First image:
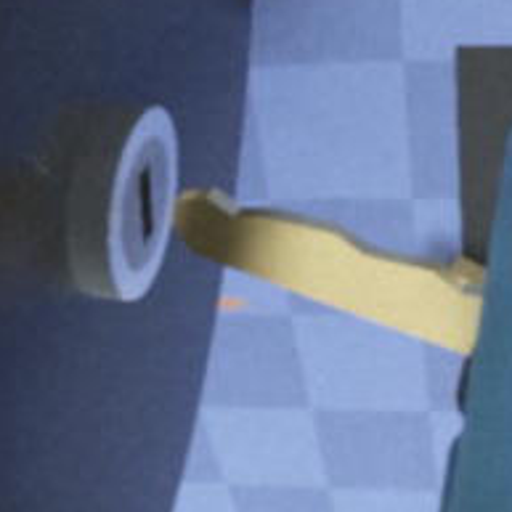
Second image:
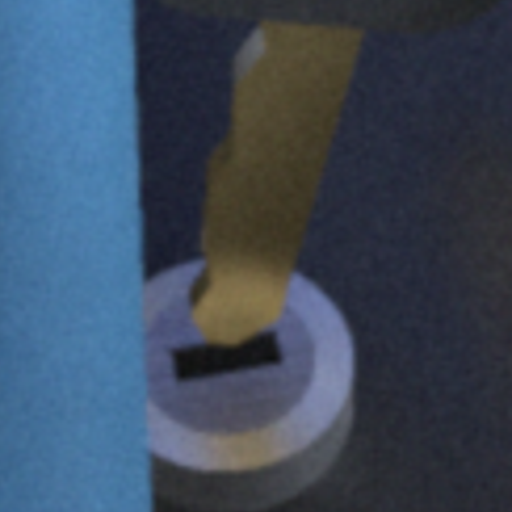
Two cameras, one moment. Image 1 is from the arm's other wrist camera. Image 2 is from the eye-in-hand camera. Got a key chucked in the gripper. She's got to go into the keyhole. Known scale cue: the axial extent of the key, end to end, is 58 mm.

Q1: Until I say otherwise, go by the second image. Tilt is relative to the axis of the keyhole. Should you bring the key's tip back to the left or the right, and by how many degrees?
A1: The right, 11°
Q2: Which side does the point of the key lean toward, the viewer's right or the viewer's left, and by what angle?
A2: The viewer's left, 11°
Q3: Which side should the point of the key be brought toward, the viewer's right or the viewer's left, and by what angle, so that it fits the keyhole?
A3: The viewer's right, 11°
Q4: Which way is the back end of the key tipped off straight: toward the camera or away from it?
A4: The back end is tipped toward the camera.
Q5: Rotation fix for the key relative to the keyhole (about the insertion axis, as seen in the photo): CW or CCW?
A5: CCW
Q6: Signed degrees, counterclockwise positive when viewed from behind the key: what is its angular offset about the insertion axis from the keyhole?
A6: -7
